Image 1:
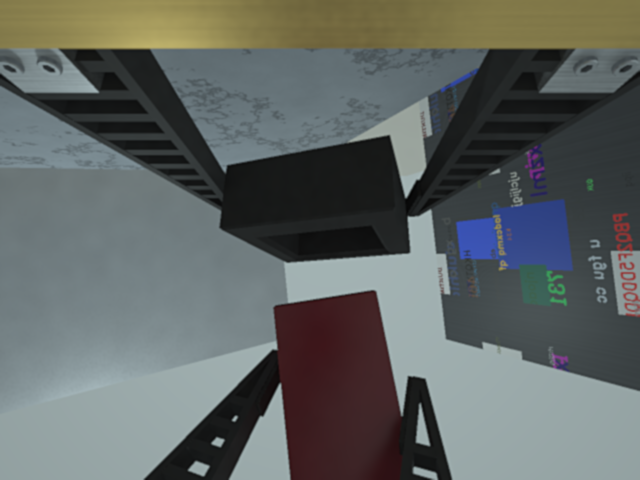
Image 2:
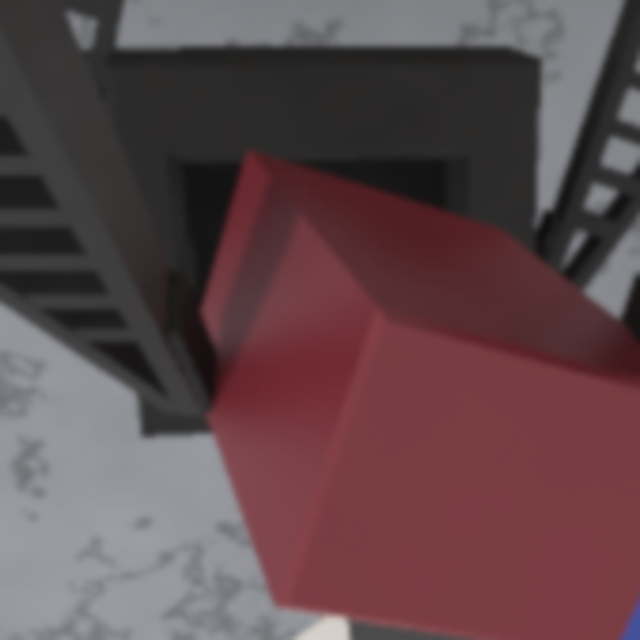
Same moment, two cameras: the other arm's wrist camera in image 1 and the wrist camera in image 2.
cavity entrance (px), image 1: (328, 245)
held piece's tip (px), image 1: (324, 301)
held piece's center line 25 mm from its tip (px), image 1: (334, 366)
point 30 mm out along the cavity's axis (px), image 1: (327, 314)
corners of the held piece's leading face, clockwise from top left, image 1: (275, 305), (373, 289), (363, 299), (283, 311)
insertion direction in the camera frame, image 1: [0.00, -0.95, 0.32]
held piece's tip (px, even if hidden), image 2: (345, 292)
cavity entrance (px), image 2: (332, 281)
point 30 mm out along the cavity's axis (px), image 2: (348, 332)
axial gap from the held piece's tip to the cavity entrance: 25 mm
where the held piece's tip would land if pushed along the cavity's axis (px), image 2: (331, 253)
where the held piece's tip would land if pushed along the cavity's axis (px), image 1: (325, 243)
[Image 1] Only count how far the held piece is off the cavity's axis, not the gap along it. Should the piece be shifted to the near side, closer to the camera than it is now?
No
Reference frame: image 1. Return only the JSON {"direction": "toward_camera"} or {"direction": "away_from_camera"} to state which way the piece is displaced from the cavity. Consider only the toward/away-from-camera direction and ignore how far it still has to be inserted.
{"direction": "toward_camera"}
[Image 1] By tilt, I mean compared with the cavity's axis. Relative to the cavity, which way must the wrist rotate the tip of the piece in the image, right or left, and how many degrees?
Right, 9 degrees
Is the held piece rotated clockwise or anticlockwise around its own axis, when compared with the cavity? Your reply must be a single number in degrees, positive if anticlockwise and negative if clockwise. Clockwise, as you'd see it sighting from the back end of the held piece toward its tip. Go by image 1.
-20
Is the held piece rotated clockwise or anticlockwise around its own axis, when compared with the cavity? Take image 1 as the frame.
clockwise
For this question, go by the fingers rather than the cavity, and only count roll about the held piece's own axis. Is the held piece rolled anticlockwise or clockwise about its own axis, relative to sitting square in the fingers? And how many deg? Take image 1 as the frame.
20° clockwise
